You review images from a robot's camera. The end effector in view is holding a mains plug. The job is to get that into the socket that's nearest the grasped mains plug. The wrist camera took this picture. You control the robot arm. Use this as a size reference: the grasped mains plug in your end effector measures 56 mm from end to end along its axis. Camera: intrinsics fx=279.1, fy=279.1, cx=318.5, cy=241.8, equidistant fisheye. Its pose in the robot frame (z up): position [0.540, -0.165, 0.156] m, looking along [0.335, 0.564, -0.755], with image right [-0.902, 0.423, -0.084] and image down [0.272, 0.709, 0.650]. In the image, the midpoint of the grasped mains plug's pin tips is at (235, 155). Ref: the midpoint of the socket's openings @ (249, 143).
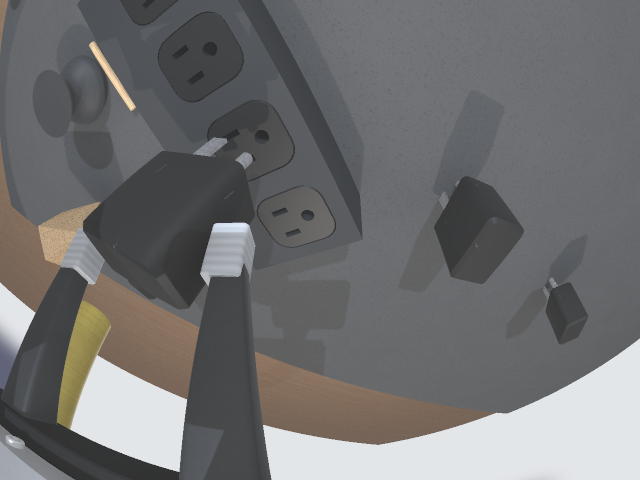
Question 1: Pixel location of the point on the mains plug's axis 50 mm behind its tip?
(140, 251)
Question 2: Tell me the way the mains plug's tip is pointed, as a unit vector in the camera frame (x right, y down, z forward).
[0.37, -0.70, 0.62]
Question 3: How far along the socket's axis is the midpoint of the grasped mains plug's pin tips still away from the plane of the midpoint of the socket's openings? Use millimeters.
9.1 mm
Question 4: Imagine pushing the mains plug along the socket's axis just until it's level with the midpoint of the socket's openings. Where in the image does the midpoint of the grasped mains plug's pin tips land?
(242, 146)
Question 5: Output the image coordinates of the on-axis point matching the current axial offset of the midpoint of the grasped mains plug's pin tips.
(242, 152)
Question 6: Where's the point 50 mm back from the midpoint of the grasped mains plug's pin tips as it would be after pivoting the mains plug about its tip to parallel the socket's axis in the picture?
(169, 243)
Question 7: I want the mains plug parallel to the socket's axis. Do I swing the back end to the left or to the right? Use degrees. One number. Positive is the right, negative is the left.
17
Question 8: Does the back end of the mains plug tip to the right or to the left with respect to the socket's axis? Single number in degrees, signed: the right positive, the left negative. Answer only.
-17
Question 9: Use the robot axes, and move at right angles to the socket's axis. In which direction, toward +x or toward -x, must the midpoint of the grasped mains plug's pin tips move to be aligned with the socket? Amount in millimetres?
-x, 3.3 mm
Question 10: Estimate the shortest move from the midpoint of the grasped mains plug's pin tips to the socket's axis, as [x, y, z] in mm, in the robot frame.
[-3.3, 0.1, 0.0]
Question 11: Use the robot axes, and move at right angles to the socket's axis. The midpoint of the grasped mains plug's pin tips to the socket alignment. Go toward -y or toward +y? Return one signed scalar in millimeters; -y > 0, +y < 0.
-0.1
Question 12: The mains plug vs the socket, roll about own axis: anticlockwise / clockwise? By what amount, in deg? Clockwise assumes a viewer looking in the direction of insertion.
Clockwise, 26 degrees
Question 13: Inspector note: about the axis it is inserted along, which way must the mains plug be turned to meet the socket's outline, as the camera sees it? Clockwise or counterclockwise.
counterclockwise
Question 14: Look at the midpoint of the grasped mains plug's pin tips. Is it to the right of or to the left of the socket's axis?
Left
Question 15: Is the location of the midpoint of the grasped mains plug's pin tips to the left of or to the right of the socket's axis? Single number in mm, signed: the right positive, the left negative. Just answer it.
-3.0
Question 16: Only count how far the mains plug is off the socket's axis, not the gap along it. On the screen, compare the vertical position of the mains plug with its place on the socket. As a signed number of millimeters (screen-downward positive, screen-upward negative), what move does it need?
-1.3 mm
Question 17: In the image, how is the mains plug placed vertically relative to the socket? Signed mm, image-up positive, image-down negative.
-1.3 mm
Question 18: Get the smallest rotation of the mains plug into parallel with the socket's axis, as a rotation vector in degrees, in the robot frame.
[-1, -18, 0]
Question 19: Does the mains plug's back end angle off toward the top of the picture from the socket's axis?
No
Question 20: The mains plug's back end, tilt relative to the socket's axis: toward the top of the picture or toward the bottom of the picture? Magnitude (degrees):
Down, 7 degrees
